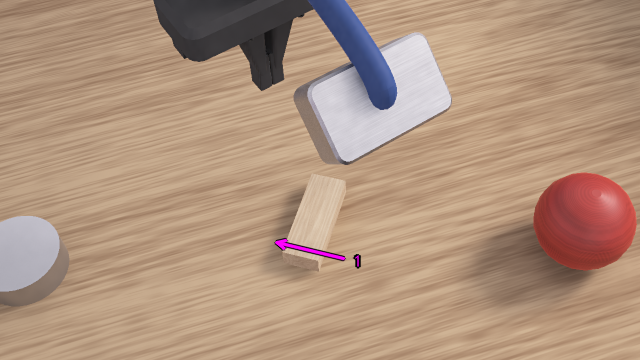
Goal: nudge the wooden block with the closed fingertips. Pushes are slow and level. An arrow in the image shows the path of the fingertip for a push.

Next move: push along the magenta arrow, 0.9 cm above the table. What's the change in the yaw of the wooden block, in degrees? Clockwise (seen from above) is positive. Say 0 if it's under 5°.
50
